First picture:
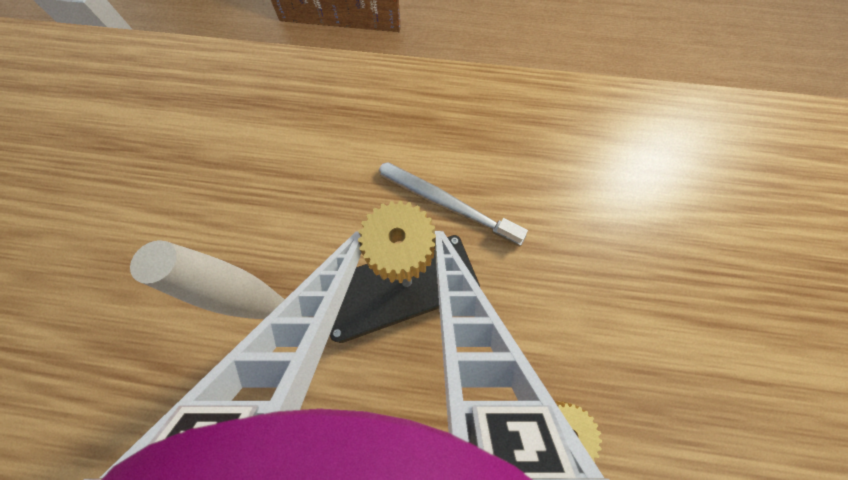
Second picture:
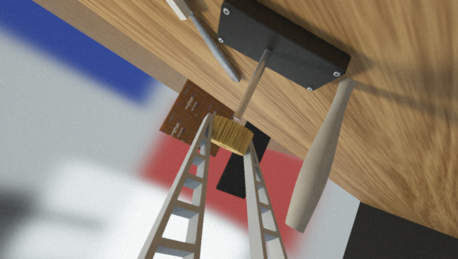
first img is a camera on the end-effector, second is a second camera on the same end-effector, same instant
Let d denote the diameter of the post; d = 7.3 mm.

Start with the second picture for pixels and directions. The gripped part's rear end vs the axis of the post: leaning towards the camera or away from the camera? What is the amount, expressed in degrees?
0.0 deg
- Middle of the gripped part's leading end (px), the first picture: x=399, y=248
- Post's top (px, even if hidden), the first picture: x=400, y=252
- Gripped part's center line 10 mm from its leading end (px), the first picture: x=398, y=241
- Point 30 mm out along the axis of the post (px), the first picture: x=396, y=231
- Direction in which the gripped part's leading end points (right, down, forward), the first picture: [0.00, 0.35, 0.94]
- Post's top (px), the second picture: x=236, y=118
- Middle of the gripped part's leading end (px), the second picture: x=233, y=125
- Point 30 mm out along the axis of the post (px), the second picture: x=220, y=151
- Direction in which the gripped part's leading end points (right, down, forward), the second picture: [0.43, -0.89, 0.18]
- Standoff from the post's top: 0.0067 m
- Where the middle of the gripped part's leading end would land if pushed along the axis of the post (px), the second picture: x=236, y=118
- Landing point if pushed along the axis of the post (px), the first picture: x=400, y=252
